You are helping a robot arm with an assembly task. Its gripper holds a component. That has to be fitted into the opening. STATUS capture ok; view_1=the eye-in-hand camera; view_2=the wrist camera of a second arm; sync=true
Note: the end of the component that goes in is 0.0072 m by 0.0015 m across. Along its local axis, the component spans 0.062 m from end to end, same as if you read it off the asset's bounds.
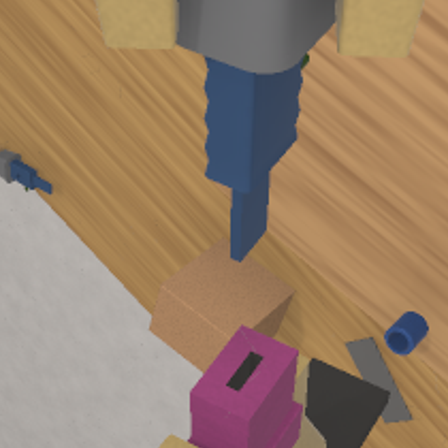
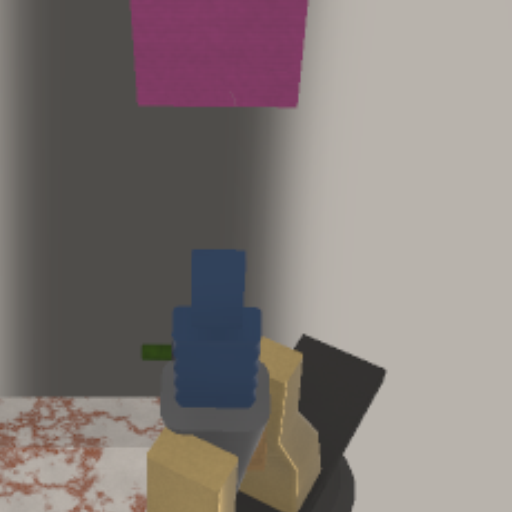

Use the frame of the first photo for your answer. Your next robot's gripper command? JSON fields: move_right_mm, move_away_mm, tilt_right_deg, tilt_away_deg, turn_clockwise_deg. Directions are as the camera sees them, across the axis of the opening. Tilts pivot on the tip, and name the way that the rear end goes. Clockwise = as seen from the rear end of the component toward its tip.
{"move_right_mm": 0.2, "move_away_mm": 0.4, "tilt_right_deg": 0, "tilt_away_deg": 0, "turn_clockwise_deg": 0}

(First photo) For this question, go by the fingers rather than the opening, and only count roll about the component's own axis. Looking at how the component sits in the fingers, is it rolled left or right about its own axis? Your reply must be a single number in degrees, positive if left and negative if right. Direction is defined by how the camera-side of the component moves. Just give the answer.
28
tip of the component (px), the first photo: (248,245)
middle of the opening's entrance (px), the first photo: (245,371)
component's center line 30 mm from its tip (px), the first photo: (257,39)
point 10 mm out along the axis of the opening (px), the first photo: (246,330)
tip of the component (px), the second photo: (218,253)
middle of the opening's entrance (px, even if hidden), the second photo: (217,73)
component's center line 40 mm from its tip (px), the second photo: (214,418)
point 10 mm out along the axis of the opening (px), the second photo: (216,146)
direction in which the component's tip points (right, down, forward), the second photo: [0.00, -0.56, -0.83]
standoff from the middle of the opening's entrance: 28.0 mm
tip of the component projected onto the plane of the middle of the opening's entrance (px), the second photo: (222,73)
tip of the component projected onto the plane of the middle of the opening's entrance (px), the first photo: (243,373)
